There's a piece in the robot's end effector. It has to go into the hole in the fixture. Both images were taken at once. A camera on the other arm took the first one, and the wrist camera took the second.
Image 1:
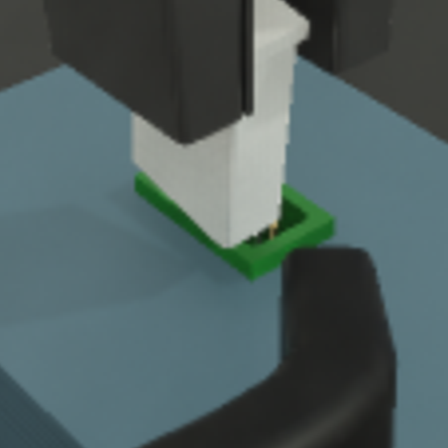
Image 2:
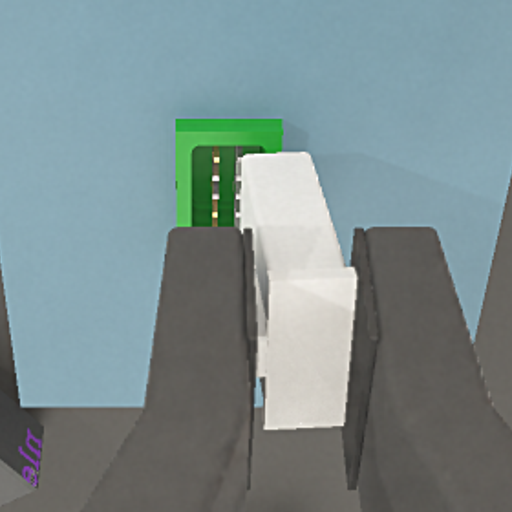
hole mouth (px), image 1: [232, 196]
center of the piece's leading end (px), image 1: [205, 189]
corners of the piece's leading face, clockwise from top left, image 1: [130, 161], [186, 130], [282, 218], [225, 252]
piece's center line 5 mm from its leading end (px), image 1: [206, 159]
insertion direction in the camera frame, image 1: [0.01, 0.80, 0.60]
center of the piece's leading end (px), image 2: [273, 216]
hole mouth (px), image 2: [227, 204]
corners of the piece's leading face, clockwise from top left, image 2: [241, 153], [310, 150], [304, 276], [238, 279]
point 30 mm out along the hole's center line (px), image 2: [232, 373]
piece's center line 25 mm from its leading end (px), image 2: [302, 330]
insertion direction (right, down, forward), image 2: [0.00, -0.72, 0.70]
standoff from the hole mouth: 4.7 mm
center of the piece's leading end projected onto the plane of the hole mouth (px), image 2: [272, 193]
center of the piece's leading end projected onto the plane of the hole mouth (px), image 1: [206, 221]
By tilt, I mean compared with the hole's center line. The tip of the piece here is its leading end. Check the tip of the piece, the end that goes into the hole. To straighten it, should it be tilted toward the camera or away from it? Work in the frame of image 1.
Toward the camera
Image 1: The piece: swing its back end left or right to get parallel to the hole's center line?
left
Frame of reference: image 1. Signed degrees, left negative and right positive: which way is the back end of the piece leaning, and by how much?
+3°
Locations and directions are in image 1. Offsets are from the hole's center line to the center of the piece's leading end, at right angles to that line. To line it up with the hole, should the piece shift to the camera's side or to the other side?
the other side
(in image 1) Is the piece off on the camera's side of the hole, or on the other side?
the camera's side
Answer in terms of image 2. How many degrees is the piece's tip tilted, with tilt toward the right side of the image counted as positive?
-5°
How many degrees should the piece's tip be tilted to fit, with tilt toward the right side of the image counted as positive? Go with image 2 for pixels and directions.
5°
